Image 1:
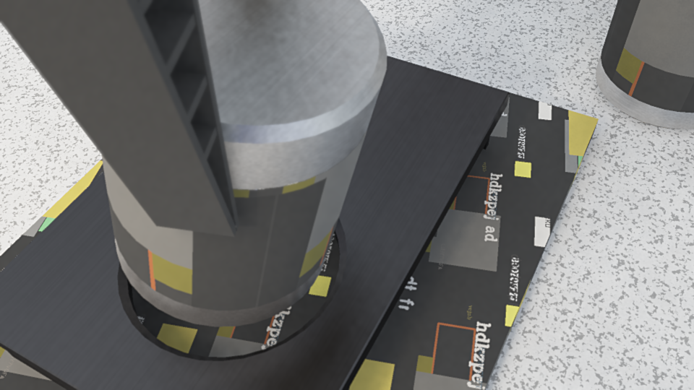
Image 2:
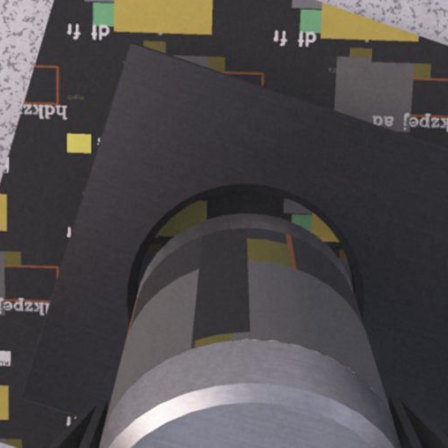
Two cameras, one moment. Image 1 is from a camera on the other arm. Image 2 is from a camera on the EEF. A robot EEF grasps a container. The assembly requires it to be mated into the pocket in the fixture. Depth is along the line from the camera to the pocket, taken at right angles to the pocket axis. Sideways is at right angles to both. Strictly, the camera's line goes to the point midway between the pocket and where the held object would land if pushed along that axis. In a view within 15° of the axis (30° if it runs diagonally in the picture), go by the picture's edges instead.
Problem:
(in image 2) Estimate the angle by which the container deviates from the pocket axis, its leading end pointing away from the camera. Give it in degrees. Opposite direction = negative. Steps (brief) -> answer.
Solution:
If it were straight, the container would be seen about 17° from end-on
It's seen about 31° from end-on
Its rear end leans 31 - 17 = 14° away from the camera, so its leading end points toward the camera
So: -14

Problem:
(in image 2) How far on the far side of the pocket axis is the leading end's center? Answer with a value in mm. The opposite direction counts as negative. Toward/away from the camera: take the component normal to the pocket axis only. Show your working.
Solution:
Image 2: leading end at (245, 308), pocket at (245, 301)
Image 1: leading end at (225, 235), pocket at (232, 254)
Let g be the gap along the axis, d the offset away from image 2's camera, and s the offset to the right in image 2
s ≈ 0.0 mm
In image 2 it looks 1.9 mm out along the axis: 0.27 g + 0.96 d = 1.9
In image 1 it looks 5.3 mm out along the axis: 0.6 g - 0.4 d + 0.7 s = 5.3
Solving: g = 8.5 mm, d = -0.4 mm
So: -0.4
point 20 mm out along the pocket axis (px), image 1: (218, 209)
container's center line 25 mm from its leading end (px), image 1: (230, 176)
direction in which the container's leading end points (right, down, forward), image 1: [-0.20, 0.60, 0.78]
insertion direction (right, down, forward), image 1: [0.05, 0.64, 0.77]
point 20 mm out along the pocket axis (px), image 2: (245, 324)
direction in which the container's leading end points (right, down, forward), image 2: [0.00, -0.37, 0.93]
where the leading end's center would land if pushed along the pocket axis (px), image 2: (245, 299)
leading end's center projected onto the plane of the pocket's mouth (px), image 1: (231, 254)

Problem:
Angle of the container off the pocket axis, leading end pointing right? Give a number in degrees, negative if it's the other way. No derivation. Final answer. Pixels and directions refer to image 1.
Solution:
-12

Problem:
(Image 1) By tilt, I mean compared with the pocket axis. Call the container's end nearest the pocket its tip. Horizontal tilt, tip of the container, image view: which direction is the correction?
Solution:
Right

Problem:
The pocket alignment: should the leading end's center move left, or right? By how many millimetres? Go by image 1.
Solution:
0.5 mm right
